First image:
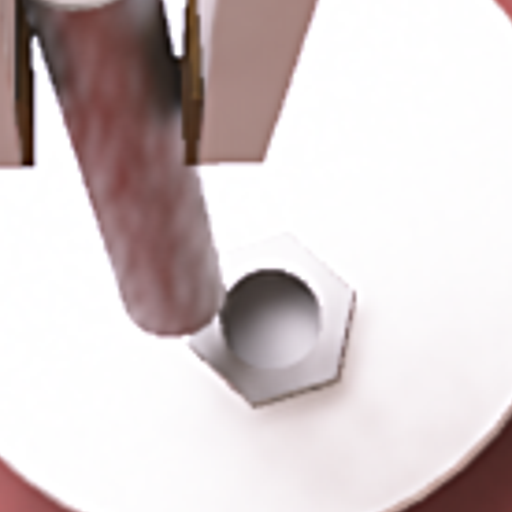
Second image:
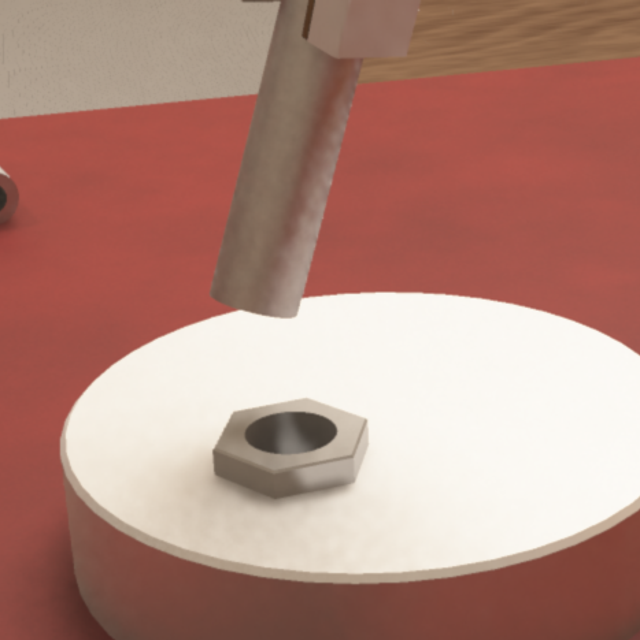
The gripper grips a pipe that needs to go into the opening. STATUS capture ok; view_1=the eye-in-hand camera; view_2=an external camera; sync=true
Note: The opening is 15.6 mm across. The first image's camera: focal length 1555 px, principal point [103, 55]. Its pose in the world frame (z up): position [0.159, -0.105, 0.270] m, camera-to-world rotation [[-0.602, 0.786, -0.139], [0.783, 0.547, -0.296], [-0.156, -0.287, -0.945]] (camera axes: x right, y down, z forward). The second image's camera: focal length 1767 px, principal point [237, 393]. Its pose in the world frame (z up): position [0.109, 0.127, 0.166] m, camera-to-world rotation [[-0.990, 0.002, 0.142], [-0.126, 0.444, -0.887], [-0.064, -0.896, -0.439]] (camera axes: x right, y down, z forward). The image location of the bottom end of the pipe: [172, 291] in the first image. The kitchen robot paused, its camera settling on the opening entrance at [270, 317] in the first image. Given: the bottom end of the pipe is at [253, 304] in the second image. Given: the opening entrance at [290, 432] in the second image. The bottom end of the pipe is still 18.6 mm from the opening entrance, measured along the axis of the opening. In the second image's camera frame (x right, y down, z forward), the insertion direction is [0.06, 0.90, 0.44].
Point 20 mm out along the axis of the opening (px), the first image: [262, 299]
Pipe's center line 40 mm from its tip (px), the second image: [311, 71]
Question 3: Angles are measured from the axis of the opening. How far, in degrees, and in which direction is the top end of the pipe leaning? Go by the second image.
17° to the right
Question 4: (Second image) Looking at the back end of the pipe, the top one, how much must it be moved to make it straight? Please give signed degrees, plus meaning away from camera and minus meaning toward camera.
-12°
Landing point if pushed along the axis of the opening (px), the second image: [259, 402]
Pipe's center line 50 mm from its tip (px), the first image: [118, 86]
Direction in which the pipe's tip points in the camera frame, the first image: [0.16, 0.61, 0.78]
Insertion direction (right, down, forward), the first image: [0.16, 0.29, 0.95]
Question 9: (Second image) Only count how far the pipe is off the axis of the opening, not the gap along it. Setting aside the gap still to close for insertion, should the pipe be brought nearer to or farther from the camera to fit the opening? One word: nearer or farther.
nearer
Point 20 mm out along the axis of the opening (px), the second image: [284, 323]
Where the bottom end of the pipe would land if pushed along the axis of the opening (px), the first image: [186, 308]
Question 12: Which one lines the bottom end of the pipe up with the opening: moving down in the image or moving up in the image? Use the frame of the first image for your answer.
Down
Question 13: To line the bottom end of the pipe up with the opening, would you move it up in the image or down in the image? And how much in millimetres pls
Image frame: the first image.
Down, 1.6 mm
